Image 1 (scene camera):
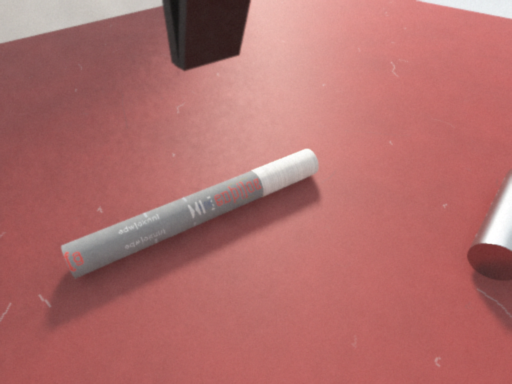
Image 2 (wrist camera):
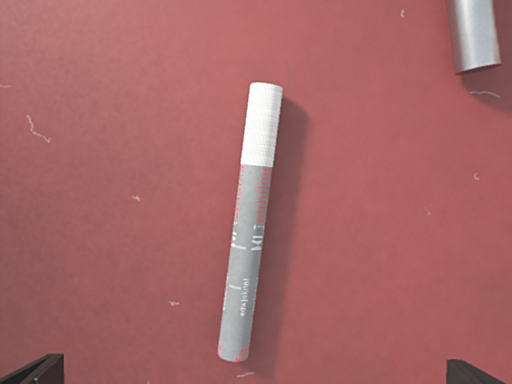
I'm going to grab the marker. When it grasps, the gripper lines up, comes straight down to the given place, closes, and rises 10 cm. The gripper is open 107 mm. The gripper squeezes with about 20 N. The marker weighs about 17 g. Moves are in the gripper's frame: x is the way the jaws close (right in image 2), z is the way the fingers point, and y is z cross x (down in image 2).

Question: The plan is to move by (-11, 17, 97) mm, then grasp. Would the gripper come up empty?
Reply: Yes

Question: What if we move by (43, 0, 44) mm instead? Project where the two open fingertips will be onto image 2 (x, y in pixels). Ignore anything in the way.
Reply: (227, 321) and (507, 325)

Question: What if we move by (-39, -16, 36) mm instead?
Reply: (0, 282) and (295, 286)

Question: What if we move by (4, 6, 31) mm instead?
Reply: (116, 349) and (417, 354)

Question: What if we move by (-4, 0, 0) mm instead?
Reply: (50, 374) and (431, 380)

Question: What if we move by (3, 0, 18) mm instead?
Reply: (99, 348) and (431, 353)
